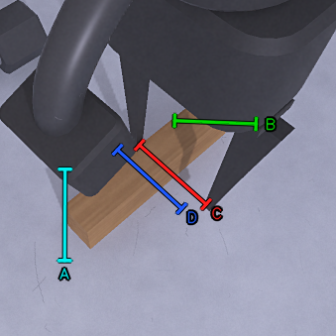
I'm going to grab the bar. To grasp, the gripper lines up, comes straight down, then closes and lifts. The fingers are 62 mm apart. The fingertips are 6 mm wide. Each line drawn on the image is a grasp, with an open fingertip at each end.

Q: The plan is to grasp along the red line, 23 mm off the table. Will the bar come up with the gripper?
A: Yes.
